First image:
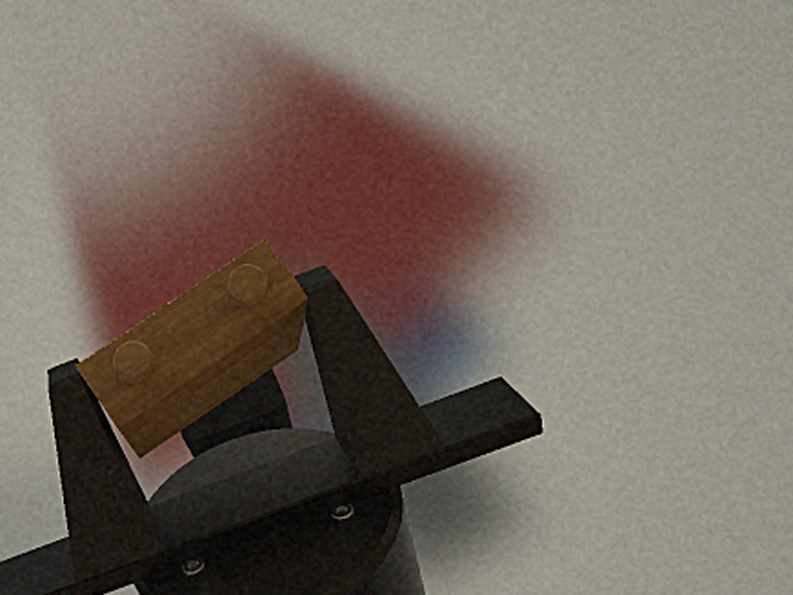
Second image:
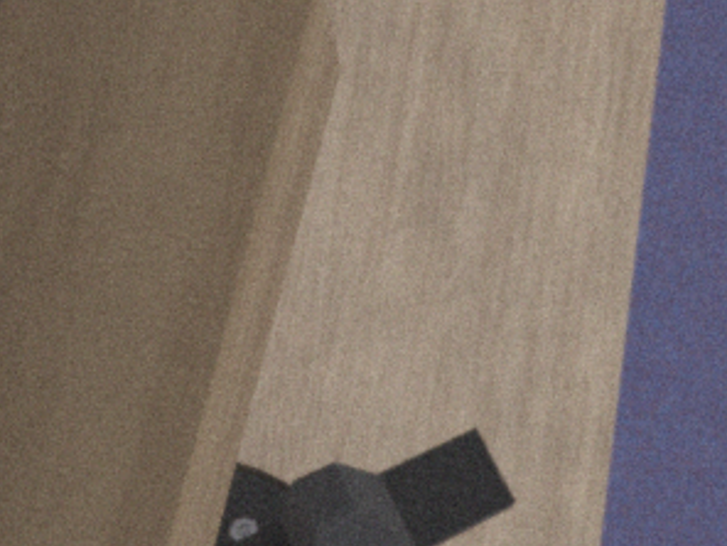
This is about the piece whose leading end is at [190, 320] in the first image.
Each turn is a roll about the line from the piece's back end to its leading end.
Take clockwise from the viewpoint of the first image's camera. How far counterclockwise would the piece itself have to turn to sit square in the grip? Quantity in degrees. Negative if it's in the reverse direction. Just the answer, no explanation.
-14.9
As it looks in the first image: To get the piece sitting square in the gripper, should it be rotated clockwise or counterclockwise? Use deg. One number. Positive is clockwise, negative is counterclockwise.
14.9
